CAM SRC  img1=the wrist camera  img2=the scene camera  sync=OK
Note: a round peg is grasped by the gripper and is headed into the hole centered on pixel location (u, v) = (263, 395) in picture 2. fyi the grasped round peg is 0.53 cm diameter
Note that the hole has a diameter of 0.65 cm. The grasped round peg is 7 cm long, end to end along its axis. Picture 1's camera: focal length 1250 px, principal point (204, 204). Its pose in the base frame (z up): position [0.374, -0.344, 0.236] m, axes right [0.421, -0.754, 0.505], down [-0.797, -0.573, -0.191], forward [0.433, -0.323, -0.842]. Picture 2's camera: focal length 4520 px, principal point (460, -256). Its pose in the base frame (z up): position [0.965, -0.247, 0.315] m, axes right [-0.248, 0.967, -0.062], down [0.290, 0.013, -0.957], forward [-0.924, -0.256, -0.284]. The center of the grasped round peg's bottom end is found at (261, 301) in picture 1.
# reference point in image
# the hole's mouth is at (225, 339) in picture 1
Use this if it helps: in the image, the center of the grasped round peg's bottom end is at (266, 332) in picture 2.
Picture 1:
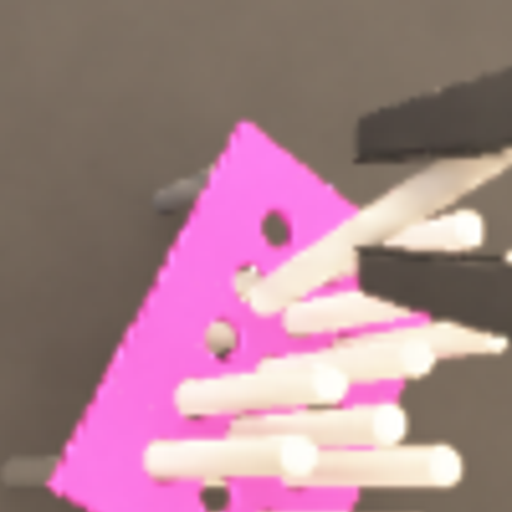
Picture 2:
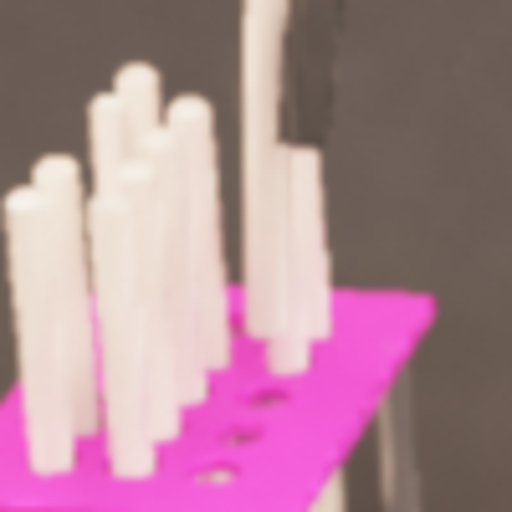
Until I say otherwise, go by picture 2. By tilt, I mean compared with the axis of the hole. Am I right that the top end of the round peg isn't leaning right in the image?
No

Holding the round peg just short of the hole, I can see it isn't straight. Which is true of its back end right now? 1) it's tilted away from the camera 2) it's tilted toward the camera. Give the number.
2

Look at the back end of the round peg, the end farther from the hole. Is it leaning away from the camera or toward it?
Toward it

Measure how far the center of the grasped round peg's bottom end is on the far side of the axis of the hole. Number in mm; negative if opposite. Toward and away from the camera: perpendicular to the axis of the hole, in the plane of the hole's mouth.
-5

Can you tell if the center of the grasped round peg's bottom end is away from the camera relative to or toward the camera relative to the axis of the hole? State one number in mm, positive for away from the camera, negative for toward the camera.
-5
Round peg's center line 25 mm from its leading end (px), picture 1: (352, 241)
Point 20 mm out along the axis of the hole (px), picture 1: (295, 325)
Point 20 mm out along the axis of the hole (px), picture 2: (252, 255)
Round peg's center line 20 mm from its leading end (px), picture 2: (267, 203)
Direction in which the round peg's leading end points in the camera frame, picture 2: [-0.02, 0.89, 0.46]
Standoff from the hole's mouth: 11 mm
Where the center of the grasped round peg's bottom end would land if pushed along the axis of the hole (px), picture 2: (272, 409)
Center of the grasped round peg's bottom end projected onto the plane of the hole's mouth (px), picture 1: (224, 309)

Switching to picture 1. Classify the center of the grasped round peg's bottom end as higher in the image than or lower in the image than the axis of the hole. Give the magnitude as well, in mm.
5 mm higher
